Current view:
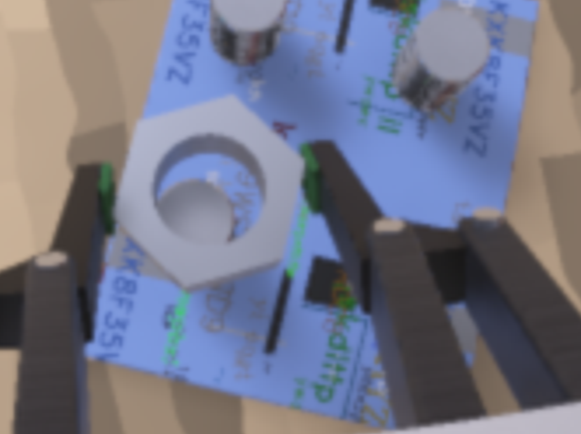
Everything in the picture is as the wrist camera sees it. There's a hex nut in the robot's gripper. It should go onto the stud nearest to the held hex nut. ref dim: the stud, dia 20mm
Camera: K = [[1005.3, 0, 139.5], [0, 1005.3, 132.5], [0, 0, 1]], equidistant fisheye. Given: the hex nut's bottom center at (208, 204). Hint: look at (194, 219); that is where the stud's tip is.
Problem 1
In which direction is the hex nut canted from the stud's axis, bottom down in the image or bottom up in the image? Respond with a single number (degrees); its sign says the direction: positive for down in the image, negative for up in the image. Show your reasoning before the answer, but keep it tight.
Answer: Bottom at (208, 204)
10 mm back along its center line: (209, 195)
If it were straight, that would be at (209, 198)
The difference has a component of 2.3 px up in the image
At about 5.23 px/mm, that's 2.3 / 5.23 = 0.4 mm
Its top leans asin(0.4 / 10) = 2° that way, so its bottom points down in the image
Final answer: 2
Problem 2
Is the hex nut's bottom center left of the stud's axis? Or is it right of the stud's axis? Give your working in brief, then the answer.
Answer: Bottom at (208, 204), stud at (194, 219)
Gap along the axis ≈ 34.0 mm
Pushed straight on, it lands at (207, 222)
Its miss has a component of 13.1 px right
Scale that way ≈ 4.3 px/mm
Offset = 13.1 / 4.3 = 3.0 mm
Final answer: right
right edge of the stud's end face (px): (233, 218)
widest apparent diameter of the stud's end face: 78 px
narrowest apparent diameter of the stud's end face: 76 px
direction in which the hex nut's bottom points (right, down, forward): [0.06, 0.24, 0.97]
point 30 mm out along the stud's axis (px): (193, 203)
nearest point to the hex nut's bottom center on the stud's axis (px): (193, 200)
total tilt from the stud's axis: 3°
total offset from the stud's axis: 3.1 mm
